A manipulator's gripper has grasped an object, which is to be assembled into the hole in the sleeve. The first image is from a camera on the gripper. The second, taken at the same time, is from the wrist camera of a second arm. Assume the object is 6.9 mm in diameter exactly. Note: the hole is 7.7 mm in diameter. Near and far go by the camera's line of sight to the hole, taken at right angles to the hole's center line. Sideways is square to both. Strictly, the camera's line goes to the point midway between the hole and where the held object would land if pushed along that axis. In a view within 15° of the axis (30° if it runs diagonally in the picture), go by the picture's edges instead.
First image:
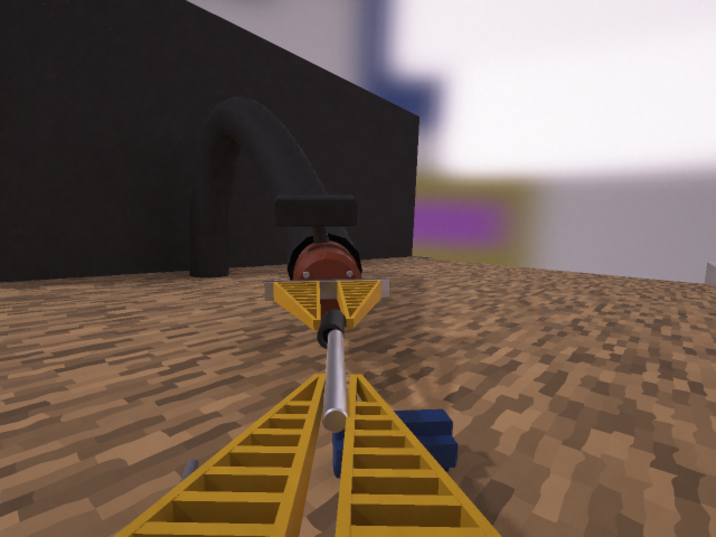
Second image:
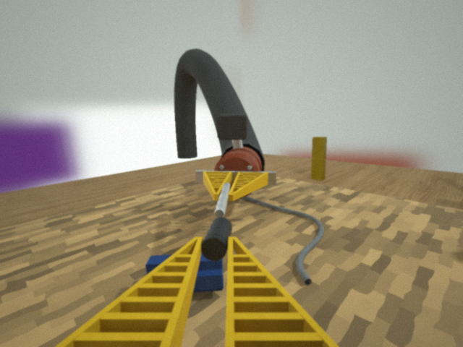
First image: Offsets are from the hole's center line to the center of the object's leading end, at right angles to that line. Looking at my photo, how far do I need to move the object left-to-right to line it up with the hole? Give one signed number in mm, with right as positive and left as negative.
-2.4 mm

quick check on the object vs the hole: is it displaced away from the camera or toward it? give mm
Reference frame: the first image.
toward the camera, 4.7 mm

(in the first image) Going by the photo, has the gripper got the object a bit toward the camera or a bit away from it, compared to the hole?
A bit toward the camera, 4.7 mm.

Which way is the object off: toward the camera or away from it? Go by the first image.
Toward the camera, 4.7 mm.

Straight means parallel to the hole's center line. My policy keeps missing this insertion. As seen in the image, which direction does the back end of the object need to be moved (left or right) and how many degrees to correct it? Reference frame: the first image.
Left, 3 degrees

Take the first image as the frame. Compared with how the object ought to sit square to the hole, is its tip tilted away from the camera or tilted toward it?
Away from the camera

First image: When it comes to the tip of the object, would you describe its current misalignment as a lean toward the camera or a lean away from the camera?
Away

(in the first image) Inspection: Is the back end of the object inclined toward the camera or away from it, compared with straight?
The back end is inclined 2° toward the camera.
